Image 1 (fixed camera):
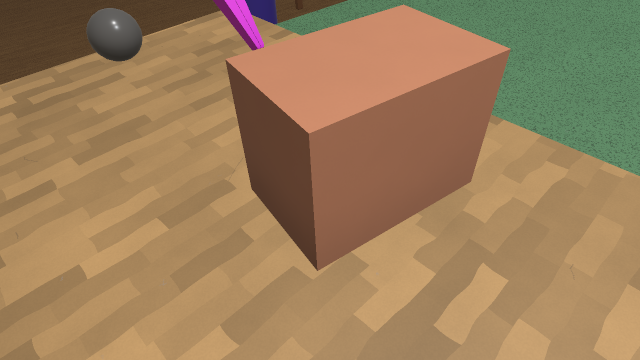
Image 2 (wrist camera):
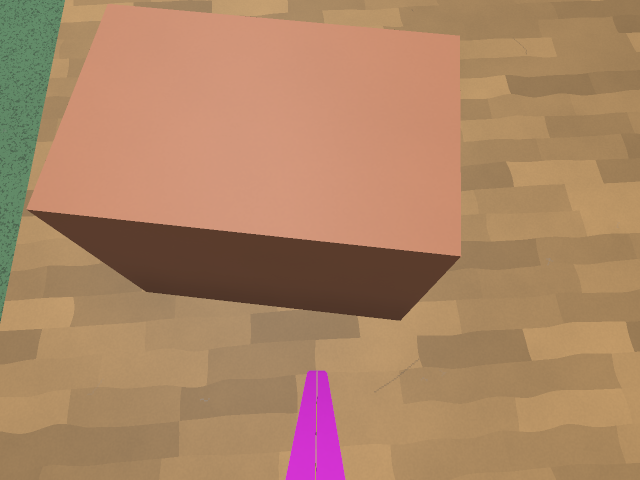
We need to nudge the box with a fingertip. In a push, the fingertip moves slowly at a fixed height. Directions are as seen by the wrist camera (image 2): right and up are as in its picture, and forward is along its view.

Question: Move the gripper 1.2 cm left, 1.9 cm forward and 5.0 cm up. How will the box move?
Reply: It slides along with almost no turn.
